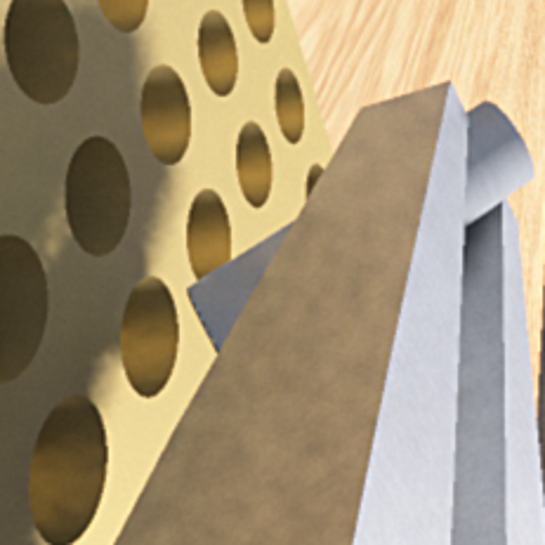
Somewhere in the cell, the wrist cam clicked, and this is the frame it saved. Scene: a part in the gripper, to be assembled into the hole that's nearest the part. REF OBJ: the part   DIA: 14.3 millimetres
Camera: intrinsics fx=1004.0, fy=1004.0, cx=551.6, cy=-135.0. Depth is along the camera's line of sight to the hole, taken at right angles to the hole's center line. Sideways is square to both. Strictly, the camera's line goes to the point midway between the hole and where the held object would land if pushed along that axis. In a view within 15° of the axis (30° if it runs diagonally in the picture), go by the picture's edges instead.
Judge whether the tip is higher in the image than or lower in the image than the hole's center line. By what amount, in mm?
1.4 mm lower
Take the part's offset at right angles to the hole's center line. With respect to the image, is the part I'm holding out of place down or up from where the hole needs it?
down
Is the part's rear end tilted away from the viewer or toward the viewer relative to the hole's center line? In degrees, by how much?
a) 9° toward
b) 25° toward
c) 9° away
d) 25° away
d
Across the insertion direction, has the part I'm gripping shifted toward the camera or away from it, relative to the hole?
It has shifted toward the camera.
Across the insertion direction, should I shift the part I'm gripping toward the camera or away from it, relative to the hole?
I should shift it away from the camera.
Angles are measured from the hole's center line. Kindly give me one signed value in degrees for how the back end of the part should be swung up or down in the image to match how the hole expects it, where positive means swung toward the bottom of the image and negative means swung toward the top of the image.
+25°
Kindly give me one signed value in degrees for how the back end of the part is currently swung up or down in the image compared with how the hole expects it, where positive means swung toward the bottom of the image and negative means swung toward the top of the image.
-25°
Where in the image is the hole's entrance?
(151, 335)
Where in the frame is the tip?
(208, 337)
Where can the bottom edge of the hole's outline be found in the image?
(151, 397)
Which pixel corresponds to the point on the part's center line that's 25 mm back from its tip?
(370, 230)
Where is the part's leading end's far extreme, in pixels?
(214, 345)
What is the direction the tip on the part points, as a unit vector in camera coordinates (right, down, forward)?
[-0.79, 0.41, -0.44]
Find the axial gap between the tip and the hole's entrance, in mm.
10.1
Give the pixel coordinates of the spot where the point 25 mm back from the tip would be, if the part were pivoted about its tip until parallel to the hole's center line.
(386, 306)
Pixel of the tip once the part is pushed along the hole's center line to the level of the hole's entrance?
(138, 349)
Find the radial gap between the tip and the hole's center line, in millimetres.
3.7
